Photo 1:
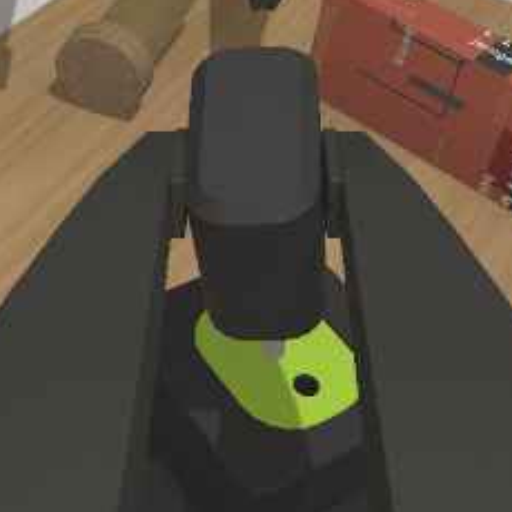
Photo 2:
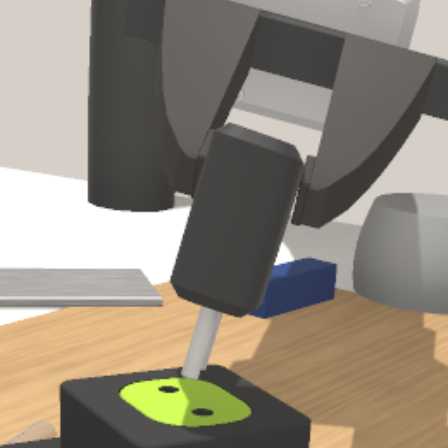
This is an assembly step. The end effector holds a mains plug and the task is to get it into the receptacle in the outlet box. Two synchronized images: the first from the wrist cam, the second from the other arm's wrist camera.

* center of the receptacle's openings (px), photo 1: (278, 352)
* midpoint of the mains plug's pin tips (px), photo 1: (275, 310)
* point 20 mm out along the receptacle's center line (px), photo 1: (296, 288)
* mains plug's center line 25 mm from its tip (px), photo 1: (266, 241)
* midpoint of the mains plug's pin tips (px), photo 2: (193, 373)
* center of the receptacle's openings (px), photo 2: (185, 400)
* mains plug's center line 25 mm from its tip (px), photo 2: (222, 278)
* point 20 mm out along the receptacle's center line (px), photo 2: (187, 326)
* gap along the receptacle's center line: 8.9 mm
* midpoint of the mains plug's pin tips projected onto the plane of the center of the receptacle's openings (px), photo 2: (192, 405)
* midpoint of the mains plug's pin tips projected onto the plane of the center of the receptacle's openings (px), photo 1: (268, 338)

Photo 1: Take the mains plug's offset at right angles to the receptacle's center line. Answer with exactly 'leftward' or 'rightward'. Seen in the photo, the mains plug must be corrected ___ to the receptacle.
rightward

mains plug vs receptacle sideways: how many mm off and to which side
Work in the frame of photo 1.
2.9 mm, left

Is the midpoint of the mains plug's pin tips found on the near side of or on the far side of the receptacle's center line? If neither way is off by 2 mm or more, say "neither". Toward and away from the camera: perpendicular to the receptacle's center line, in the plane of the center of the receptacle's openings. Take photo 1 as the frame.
far side

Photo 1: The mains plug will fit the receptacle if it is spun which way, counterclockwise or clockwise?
counterclockwise

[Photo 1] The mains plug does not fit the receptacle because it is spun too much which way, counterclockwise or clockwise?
clockwise

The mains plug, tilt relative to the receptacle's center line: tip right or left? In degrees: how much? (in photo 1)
11 degrees right

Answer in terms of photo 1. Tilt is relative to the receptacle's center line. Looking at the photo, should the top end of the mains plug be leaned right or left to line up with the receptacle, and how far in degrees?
Right, 11°

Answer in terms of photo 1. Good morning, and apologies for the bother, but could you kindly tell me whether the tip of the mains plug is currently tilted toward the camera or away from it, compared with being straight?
Away

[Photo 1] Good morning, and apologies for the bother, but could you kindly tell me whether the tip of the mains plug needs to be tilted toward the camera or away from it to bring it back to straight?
Toward
